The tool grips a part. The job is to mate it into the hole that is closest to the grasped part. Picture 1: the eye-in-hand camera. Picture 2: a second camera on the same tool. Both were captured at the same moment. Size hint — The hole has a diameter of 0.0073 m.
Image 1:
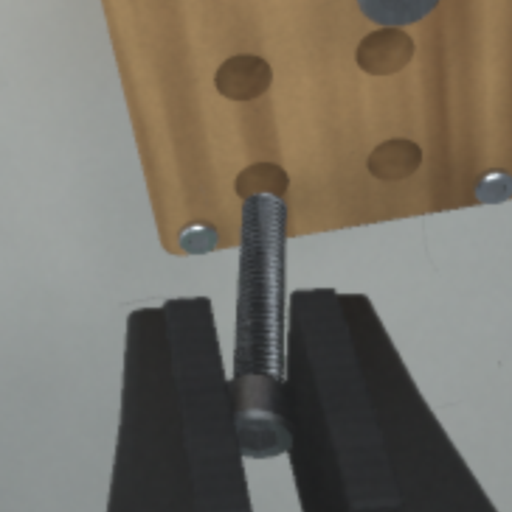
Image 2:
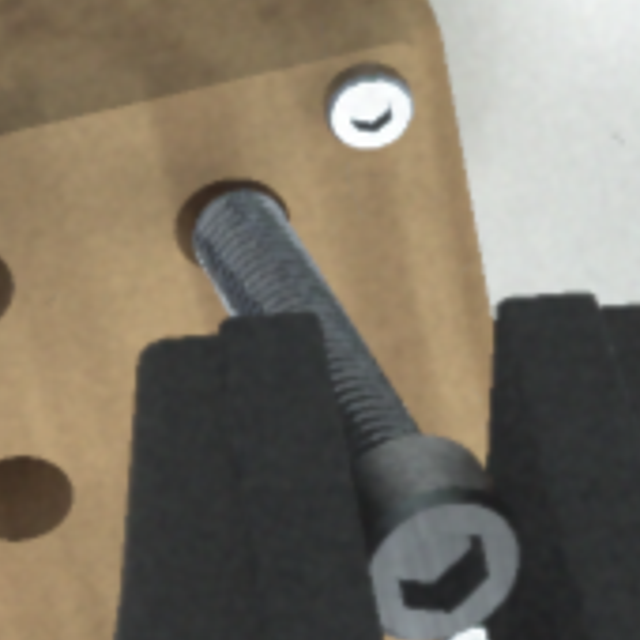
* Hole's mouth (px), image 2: (232, 226)
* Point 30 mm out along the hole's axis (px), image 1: (296, 351)
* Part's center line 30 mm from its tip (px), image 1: (257, 397)
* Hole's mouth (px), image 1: (261, 183)
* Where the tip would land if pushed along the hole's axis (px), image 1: (261, 193)
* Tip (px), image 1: (264, 206)
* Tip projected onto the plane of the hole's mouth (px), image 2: (230, 203)
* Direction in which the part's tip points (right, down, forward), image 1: [0.11, -0.67, 0.74]
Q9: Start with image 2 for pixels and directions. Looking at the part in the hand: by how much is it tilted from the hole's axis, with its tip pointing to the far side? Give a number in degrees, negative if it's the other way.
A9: 4
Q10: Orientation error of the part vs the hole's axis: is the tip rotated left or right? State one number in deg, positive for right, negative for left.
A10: -10
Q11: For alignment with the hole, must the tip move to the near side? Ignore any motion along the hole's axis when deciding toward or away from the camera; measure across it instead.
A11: No
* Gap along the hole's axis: 2.7 mm
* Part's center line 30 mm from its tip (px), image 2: (404, 509)
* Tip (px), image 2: (236, 229)
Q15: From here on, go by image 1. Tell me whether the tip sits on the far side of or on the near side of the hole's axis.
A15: Far side
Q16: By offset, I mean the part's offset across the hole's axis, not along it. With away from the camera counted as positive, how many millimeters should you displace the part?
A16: -1.7 mm
